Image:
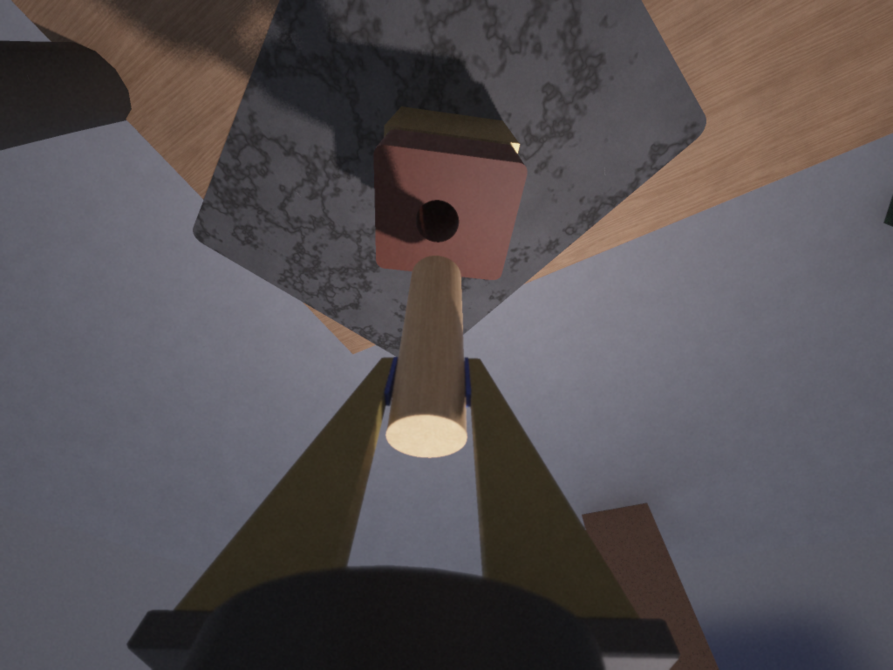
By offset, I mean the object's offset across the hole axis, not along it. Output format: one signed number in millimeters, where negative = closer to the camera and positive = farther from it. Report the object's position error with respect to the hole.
13
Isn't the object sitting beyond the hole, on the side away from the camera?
Yes
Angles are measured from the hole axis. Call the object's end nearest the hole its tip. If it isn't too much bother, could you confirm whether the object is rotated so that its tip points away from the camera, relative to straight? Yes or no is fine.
No
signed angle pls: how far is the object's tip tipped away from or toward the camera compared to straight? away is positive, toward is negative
-3°
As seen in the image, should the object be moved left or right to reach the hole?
Left
